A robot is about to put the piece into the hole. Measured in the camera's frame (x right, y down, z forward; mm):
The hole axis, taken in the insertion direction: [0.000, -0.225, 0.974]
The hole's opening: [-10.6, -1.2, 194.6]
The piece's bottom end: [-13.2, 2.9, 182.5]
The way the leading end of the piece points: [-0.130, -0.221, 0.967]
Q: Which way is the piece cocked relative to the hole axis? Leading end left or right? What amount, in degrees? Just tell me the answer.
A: Left, 7°
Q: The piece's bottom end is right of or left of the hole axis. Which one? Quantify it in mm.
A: Left, 2.6 mm
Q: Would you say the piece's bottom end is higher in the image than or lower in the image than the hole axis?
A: Lower
